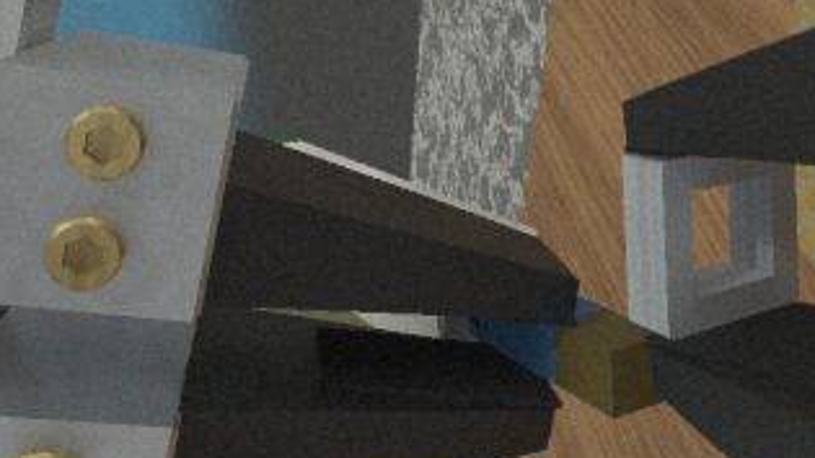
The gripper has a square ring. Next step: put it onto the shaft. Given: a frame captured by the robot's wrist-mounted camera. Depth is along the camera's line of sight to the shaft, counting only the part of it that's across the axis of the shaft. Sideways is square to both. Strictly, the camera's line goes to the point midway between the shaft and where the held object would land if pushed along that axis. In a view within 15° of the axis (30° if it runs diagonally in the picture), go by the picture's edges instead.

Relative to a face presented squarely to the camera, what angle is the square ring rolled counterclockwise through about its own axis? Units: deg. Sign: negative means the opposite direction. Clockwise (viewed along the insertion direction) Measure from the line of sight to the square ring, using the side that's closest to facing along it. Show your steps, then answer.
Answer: Across its leading end, its midline runs from [687, 139] to [694, 303]
Square to the camera, that would run from [713, 141] to [668, 304]
So it's rolled about 23° counterclockwise
Answer: 23
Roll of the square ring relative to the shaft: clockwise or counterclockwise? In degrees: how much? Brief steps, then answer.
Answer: Across its leading end, its midline runs from [687, 139] to [694, 303]
Matched to the shaft, that would run from [687, 139] to [694, 303]
So it's rolled about 0°
Answer: 0°
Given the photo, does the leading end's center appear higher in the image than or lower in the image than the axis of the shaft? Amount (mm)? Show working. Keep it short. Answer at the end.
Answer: Leading end at [690, 222], shaft at [640, 376]
Gap along the axis ≈ 0.2 mm
Pushed straight on, it lands at [689, 221]
Its miss has a component of 162.0 px up in the image
Scale that way ≈ 11.42 px/mm
Offset = 162.0 / 11.42 = 14.2 mm
Answer: higher, 14.2 mm
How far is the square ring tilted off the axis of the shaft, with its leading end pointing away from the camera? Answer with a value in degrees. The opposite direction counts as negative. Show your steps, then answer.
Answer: If it were straight, the square ring would be seen about 41° from end-on
It's seen about 41° from end-on
Its tail end leans 41 - 41 = 0°
Answer: 0
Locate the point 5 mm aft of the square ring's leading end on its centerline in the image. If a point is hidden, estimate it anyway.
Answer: [727, 233]
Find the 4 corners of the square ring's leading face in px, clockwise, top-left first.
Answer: [619, 152], [749, 128], [755, 285], [627, 322]
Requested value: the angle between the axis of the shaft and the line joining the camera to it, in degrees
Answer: 42°
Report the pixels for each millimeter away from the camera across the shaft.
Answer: 8.6
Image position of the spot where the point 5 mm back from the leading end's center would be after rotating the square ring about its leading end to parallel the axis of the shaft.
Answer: [727, 233]
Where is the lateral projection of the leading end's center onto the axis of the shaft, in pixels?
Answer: [641, 376]
